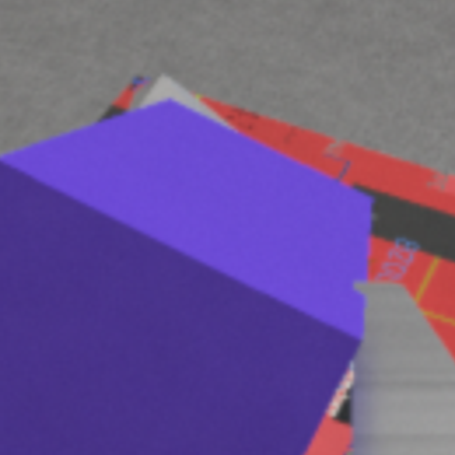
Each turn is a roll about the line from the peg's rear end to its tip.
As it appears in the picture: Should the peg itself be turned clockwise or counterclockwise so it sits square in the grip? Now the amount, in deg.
counterclockwise, 26 deg
